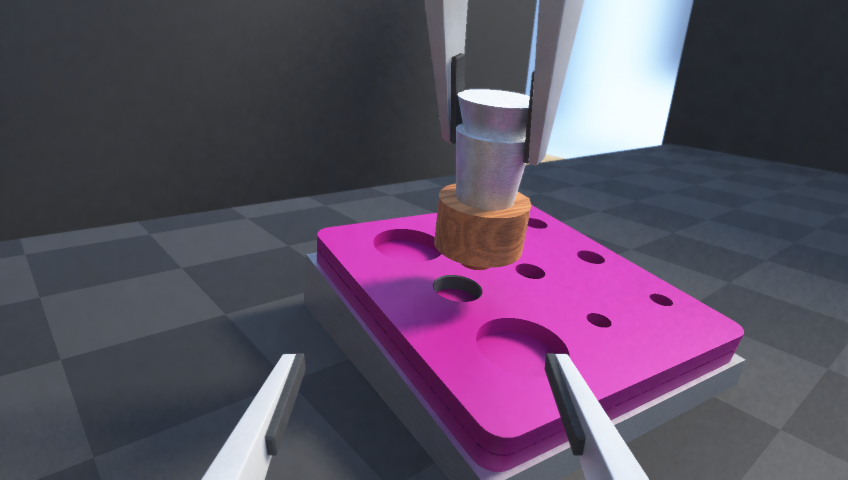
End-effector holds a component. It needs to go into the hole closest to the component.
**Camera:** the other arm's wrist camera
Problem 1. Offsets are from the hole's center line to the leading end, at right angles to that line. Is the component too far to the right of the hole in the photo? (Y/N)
Y

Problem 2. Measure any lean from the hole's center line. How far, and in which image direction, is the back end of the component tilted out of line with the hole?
2° to the left
